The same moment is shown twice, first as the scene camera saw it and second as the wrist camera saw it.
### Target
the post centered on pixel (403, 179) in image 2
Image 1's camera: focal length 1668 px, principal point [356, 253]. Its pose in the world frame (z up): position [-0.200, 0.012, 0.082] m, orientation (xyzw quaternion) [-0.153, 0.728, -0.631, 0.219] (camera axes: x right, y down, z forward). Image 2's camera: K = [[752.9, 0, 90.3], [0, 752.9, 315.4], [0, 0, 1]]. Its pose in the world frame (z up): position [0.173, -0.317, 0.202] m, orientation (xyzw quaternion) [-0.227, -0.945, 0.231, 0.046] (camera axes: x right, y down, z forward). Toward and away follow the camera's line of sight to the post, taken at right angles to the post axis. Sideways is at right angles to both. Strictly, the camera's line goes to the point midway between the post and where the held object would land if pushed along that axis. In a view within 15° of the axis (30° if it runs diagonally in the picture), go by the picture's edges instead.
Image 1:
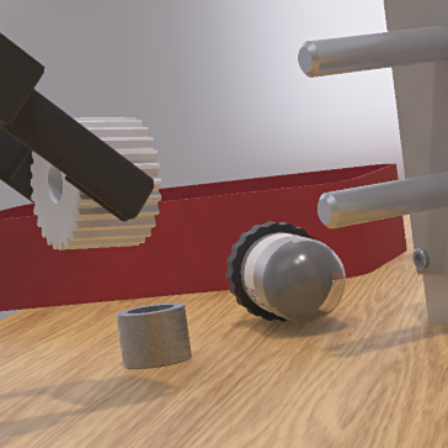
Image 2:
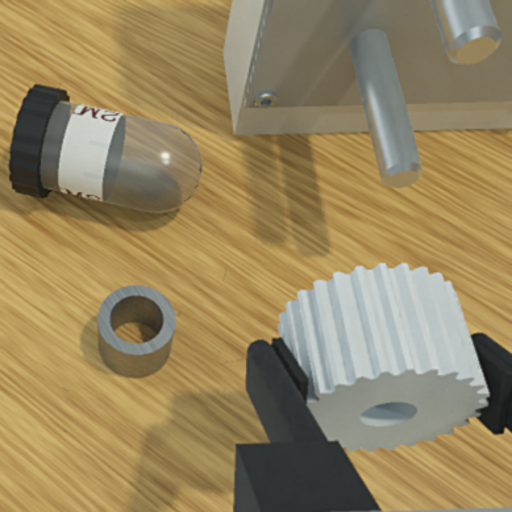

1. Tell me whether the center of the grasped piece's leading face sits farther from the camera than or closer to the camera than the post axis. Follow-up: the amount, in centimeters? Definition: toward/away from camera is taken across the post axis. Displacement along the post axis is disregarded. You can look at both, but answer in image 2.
2.38 cm closer
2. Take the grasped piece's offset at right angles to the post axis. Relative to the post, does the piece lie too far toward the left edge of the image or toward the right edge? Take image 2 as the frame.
It lies too far toward the left edge.
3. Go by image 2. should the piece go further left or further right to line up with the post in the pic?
further right
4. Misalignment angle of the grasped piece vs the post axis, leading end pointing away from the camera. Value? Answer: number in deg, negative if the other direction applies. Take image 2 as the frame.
6
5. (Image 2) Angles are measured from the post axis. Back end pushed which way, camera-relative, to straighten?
Away from the camera.
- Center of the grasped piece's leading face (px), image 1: [133, 181]
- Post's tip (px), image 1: [324, 211]
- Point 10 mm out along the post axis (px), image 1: [294, 216]
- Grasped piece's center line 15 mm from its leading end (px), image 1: [83, 183]
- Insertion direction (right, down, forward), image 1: [0.82, -0.16, 0.54]
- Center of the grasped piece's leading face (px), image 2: [364, 315]
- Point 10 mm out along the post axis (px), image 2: [411, 211]
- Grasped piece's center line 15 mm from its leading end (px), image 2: [379, 377]
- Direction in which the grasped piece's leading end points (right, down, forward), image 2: [0.00, -0.83, 0.55]
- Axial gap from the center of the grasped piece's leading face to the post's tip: 4.68 cm
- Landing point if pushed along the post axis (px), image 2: [328, 141]
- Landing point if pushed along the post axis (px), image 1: [275, 158]
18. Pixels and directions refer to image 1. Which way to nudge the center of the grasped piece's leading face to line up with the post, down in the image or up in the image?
Down
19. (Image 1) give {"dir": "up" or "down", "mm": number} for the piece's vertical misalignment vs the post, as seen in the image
{"dir": "up", "mm": 17.3}
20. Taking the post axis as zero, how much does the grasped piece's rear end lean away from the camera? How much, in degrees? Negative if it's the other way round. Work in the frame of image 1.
0
